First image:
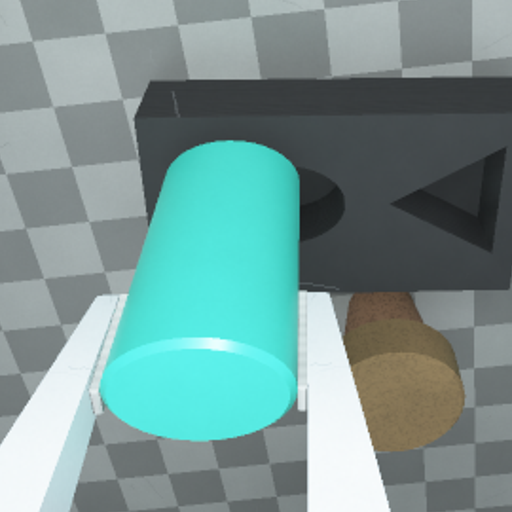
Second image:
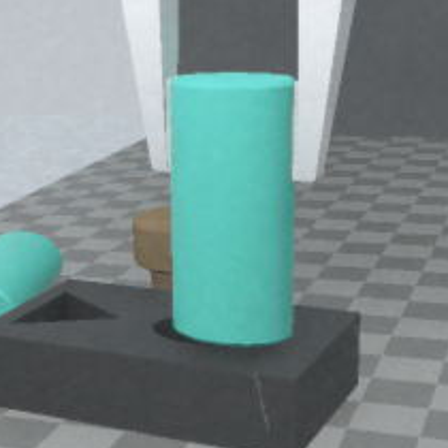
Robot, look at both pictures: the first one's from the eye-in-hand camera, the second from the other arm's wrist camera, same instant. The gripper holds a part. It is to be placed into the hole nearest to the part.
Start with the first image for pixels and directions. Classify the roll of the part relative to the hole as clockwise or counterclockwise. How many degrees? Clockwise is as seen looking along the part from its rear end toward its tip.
0 deg
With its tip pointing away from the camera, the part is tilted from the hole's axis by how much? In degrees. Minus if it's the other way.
-1
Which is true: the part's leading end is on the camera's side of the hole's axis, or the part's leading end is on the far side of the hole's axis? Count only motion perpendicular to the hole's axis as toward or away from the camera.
Camera's side
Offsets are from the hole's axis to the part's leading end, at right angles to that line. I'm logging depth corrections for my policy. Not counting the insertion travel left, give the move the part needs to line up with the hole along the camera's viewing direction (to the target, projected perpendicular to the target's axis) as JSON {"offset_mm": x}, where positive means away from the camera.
{"offset_mm": 9}
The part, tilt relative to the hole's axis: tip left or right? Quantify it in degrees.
Right, 1 deg
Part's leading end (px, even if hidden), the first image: (232, 180)
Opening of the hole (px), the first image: (281, 205)
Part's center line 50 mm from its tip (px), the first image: (209, 327)
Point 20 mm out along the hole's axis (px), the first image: (280, 254)
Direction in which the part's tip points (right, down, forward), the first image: [-0.02, -0.48, 0.88]
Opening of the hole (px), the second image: (208, 329)
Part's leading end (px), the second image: (232, 331)
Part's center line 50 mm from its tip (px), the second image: (232, 142)
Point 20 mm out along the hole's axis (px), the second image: (206, 260)
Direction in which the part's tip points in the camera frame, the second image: [0.03, 0.95, 0.31]
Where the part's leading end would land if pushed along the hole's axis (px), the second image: (232, 347)
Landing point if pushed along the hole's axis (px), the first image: (234, 171)
